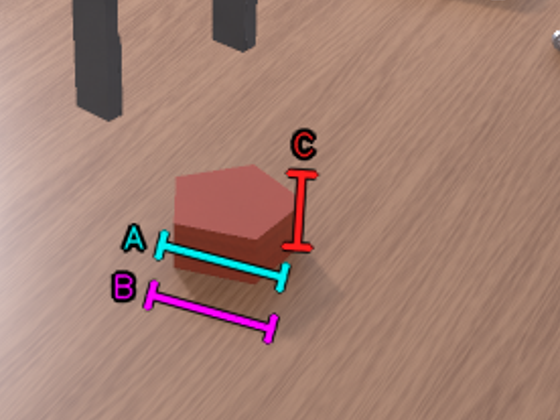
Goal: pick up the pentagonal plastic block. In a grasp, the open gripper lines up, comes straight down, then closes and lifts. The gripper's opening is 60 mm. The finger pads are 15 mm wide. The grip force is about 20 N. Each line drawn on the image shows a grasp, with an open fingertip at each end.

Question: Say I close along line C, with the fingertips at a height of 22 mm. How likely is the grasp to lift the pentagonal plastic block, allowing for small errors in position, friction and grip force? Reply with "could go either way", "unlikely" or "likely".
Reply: unlikely
